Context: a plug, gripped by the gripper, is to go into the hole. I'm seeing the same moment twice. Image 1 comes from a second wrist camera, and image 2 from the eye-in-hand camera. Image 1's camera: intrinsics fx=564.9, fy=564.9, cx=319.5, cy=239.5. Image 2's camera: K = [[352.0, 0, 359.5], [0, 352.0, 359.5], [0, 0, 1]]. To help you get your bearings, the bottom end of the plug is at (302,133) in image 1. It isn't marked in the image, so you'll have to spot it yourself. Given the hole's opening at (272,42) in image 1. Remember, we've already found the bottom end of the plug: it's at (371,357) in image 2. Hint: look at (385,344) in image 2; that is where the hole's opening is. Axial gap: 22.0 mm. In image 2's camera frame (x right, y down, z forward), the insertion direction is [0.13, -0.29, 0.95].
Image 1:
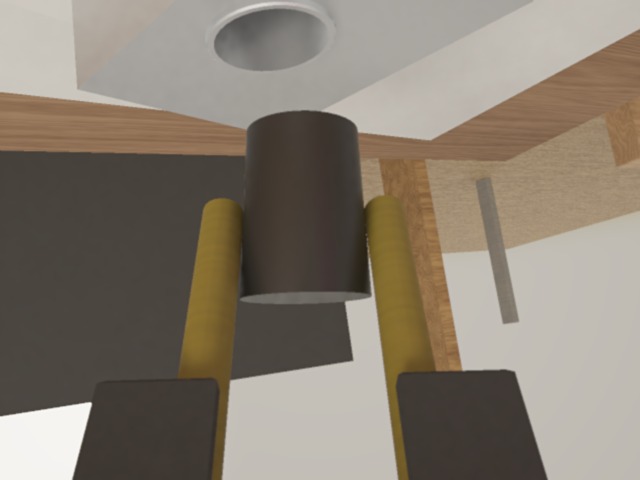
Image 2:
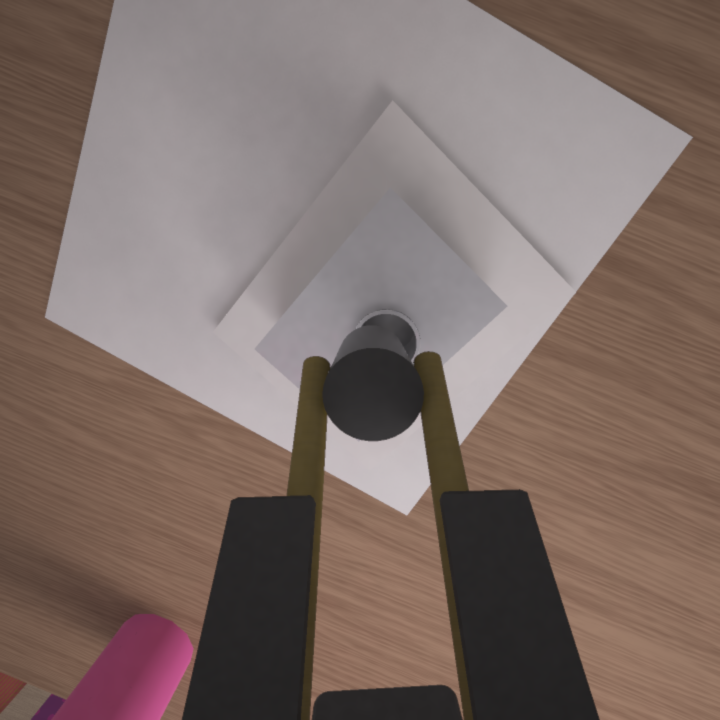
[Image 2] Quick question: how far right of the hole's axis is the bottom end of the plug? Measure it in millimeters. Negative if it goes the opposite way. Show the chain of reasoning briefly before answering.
Leading end at (371,357), hole at (385,344)
Gap along the axis ≈ 22.0 mm
Pushed straight in, it lands at (376,343)
Its miss has a component of 9.4 px left
Scale that way ≈ 2.34 px/mm
Offset = 9.4 / 2.34 = 4.0 mm
Final answer: -4.0
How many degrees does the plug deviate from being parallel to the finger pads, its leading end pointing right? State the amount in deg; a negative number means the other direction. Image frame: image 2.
0
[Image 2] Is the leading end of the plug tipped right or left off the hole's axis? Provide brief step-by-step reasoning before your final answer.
Leading end at (371,357)
30 mm back along its center line: (372,387)
If it were straight, that would be at (361,387)
The difference has a component of 11.3 px right
At about 3.46 px/mm, that's 11.3 / 3.46 = 3.3 mm
Its tail end leans asin(3.3 / 30) = 6° that way, so its leading end points left
Final answer: Left
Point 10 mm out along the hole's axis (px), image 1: (277,83)
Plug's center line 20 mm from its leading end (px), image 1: (304,221)
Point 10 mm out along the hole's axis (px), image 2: (384,350)
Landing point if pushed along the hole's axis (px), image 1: (289,42)
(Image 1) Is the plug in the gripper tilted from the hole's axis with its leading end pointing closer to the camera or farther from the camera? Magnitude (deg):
0°
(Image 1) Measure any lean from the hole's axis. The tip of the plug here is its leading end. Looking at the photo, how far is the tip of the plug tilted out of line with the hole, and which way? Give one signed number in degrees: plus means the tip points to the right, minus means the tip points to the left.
6°
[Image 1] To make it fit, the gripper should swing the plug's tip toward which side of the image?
Left
